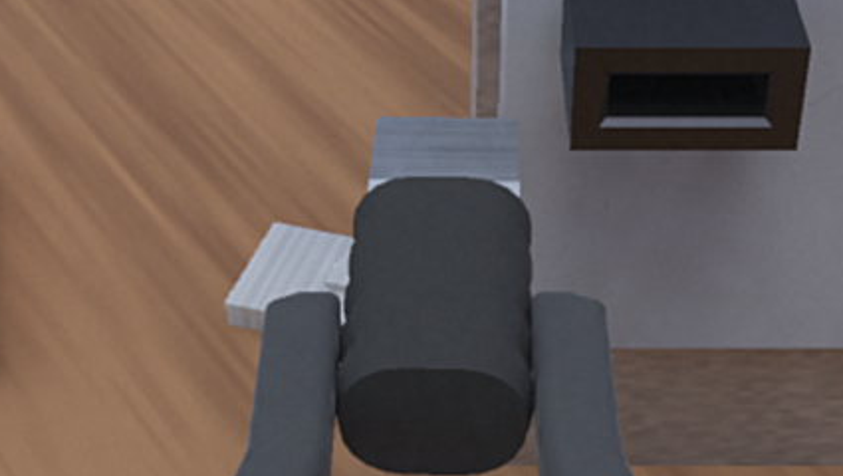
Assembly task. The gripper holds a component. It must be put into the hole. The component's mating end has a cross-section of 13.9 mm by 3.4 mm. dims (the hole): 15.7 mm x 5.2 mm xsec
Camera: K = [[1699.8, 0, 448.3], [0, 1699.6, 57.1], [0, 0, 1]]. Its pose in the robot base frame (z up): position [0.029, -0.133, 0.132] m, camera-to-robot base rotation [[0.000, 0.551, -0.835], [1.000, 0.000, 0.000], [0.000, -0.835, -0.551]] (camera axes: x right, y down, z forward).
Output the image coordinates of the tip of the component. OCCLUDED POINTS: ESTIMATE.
(447, 131)
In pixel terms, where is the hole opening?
(688, 100)
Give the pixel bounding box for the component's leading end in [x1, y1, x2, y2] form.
[380, 116, 514, 145]
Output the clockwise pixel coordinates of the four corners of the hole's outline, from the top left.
(609, 78), (770, 78), (765, 121), (606, 121)
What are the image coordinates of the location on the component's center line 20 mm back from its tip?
(440, 261)
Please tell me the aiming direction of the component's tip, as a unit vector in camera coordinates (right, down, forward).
[0.03, -0.55, 0.84]
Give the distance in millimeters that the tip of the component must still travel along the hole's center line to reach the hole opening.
0.3 mm
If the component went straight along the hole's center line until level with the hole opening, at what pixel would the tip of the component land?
(447, 128)
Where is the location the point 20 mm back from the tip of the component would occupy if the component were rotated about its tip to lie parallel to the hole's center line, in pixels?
(447, 262)
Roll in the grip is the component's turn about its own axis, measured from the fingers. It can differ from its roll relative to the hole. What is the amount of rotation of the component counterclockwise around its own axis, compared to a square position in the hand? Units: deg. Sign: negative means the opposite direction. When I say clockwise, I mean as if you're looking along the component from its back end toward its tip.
0
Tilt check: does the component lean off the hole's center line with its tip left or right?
right
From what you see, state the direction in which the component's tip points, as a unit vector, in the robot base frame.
[-1.00, 0.03, 0.00]
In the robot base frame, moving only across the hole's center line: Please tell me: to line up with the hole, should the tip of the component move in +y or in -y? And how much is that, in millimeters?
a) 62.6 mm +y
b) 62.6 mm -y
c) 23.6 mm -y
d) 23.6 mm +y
d
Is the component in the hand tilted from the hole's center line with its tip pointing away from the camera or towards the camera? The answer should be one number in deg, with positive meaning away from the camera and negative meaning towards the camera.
0
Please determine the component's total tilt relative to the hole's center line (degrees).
2
